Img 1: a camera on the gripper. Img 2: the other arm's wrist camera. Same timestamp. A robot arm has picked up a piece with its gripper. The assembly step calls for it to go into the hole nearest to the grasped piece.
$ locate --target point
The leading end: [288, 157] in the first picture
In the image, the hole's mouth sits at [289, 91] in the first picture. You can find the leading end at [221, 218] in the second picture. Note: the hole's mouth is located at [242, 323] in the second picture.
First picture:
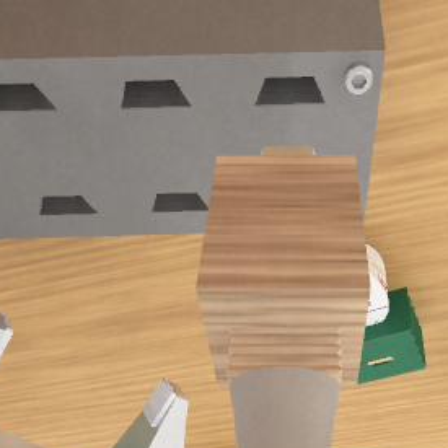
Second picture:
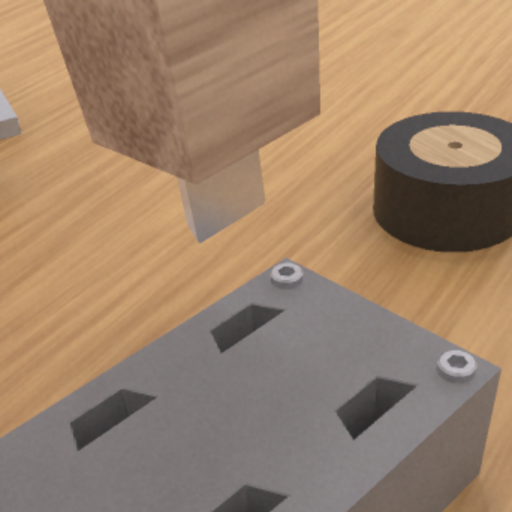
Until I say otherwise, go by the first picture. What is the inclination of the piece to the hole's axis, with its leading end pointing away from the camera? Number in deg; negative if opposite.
4
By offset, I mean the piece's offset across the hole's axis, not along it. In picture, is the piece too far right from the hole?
No
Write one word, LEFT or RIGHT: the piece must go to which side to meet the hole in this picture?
RIGHT
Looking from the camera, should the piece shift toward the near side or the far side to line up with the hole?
Far side
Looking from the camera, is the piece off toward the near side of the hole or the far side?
Near side
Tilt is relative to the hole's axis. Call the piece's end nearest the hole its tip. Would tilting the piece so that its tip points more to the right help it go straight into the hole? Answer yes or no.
no
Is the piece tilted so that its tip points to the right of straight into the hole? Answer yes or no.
yes
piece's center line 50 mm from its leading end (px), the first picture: [285, 344]
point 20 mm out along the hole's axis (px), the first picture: [292, 154]
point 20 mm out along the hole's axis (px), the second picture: [233, 233]
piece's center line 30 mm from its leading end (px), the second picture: [188, 38]
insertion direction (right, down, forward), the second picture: [0.06, 0.74, 0.67]
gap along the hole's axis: 23 mm
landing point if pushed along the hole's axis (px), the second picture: [232, 322]
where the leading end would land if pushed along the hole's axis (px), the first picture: [285, 85]
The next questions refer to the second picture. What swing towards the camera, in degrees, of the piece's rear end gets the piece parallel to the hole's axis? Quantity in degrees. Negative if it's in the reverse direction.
1
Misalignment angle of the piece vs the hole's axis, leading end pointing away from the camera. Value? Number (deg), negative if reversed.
-1
